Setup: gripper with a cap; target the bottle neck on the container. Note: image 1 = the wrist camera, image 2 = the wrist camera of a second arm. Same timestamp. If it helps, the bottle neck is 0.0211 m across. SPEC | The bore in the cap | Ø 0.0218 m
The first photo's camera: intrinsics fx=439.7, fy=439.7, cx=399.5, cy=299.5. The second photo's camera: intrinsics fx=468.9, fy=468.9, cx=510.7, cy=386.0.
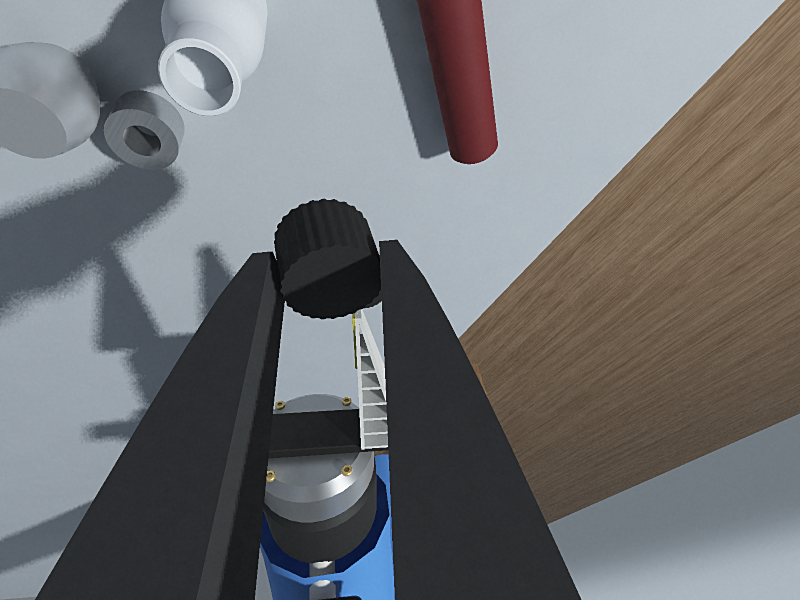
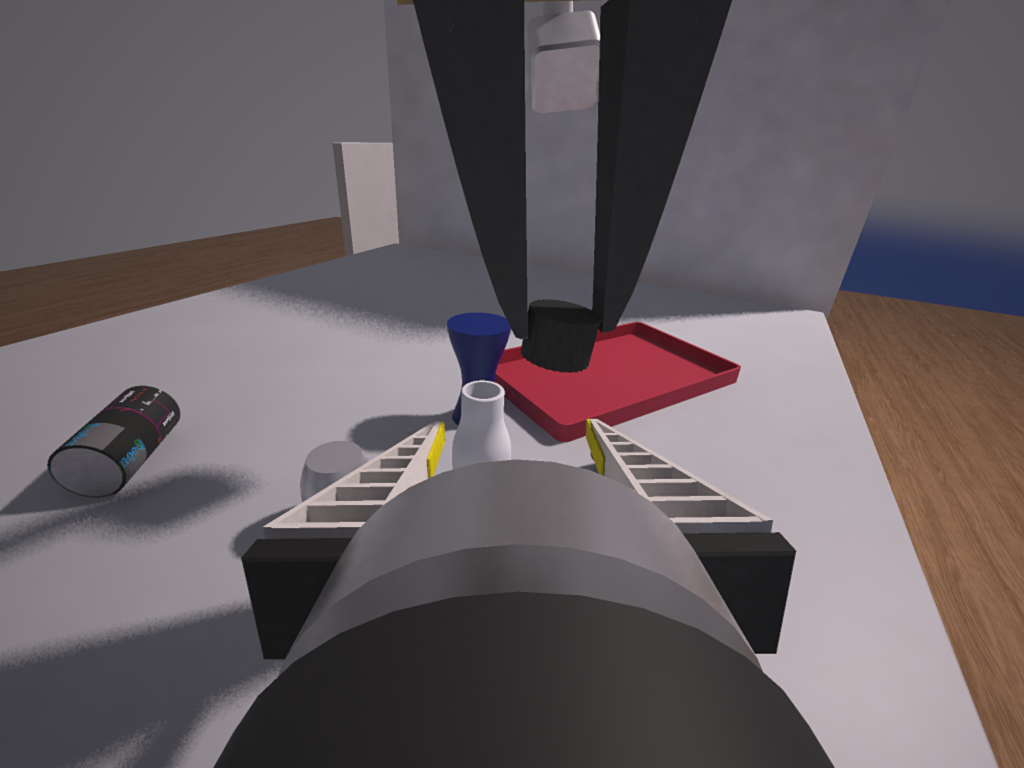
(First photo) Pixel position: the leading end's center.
[323, 238]

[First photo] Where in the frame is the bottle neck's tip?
[200, 80]

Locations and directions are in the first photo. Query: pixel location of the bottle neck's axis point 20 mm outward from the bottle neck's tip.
[189, 116]

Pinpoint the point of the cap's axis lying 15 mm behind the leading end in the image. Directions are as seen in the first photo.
[331, 274]

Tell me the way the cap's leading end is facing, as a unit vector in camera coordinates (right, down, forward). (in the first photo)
[-0.27, -0.73, 0.63]

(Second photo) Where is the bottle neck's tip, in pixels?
[482, 390]

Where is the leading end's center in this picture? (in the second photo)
[554, 357]

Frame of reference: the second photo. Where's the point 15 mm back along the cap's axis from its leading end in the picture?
[562, 321]

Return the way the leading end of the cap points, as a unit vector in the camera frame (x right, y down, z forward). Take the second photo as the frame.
[-0.16, 0.88, 0.45]

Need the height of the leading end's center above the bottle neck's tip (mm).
34 mm

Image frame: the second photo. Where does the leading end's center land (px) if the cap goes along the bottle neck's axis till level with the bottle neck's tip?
[547, 427]

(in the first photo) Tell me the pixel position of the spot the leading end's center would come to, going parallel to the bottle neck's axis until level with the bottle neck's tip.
[319, 172]

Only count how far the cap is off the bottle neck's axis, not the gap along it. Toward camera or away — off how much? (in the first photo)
23 mm away from the camera.

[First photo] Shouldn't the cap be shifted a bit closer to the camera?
Yes

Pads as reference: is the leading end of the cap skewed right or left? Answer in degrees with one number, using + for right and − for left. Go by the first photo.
-11.8

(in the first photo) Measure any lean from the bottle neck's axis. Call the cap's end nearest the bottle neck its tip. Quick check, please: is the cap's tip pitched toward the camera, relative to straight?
No

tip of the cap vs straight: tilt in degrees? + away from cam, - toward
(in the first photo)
+2.7°

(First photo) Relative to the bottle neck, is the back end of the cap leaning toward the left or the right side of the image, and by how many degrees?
Toward the right side, 6.3 degrees

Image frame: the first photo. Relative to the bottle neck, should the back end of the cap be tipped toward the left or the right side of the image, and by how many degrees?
Toward the left side, 6.3 degrees

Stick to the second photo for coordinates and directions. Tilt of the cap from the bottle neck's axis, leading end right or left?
Left

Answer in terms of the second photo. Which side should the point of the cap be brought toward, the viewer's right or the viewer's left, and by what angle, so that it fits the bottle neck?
The viewer's right, 6.7°
